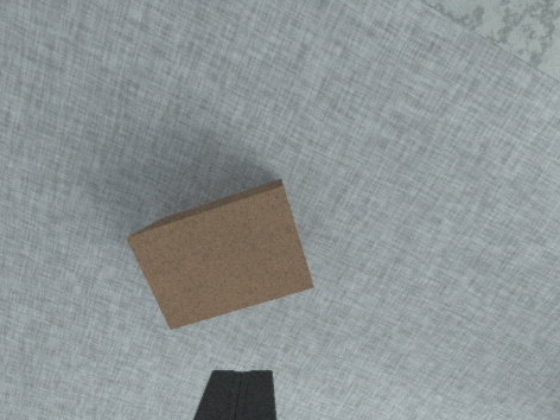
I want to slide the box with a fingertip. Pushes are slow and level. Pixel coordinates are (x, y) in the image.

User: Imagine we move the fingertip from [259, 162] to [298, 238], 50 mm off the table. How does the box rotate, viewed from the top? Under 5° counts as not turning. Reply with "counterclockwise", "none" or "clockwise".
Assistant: clockwise
